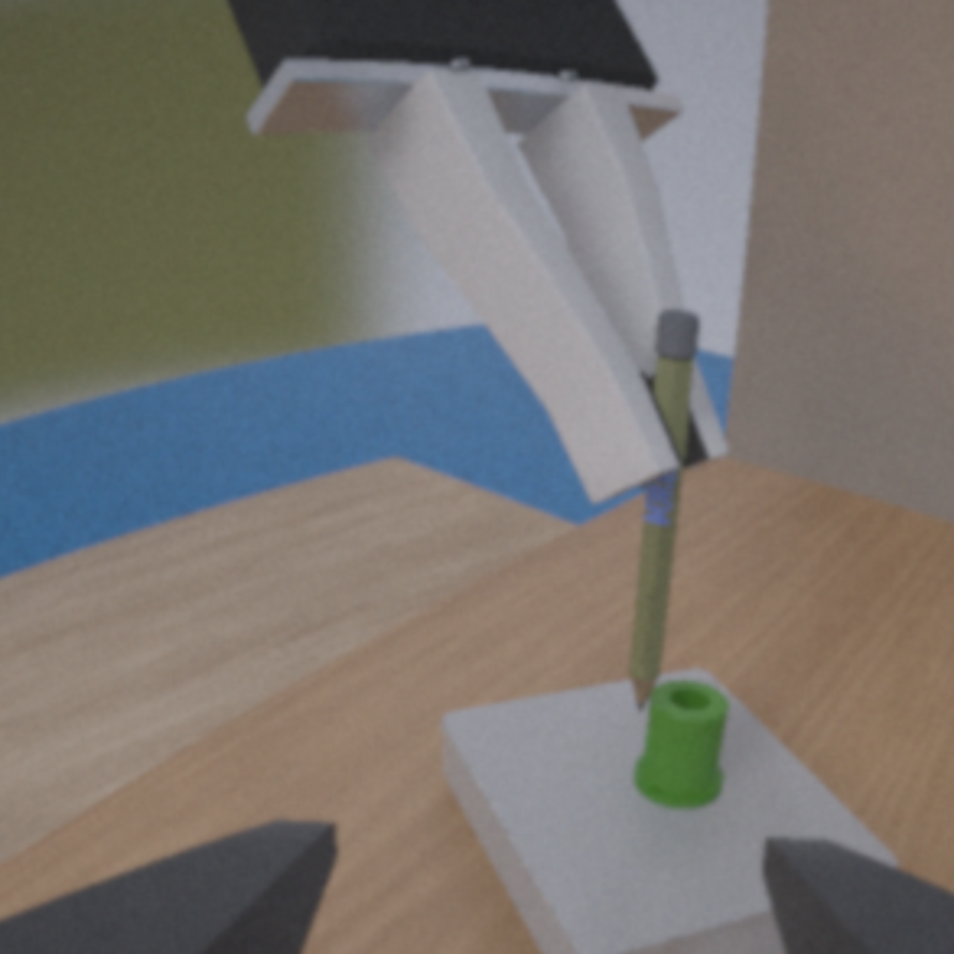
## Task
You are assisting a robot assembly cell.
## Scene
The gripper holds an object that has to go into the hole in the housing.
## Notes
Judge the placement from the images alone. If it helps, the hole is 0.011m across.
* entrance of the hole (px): (689, 699)
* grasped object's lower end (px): (640, 711)
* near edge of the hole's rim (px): (688, 710)
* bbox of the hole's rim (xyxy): [669, 688, 710, 710]
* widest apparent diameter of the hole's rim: 42 px
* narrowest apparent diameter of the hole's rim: 21 px
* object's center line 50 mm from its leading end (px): (659, 524)
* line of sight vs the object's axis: 58°
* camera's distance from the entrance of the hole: 25.4 cm
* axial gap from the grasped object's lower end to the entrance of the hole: 0.2 mm
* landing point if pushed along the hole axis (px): (640, 711)
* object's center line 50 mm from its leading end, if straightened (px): (660, 524)
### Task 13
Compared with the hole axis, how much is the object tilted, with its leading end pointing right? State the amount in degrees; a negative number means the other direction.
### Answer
0
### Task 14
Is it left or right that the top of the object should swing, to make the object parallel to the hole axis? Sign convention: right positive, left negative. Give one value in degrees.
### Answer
0
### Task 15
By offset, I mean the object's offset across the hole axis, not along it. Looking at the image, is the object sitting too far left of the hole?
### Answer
Yes
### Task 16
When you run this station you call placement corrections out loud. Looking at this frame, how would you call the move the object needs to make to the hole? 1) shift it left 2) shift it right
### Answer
2
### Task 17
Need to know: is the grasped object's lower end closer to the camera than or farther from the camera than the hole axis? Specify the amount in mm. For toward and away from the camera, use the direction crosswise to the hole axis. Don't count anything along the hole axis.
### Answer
closer, 9.3 mm
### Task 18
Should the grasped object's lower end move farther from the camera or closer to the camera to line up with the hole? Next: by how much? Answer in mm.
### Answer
farther, 9.3 mm
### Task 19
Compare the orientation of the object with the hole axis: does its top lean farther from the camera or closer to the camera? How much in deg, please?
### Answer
0°
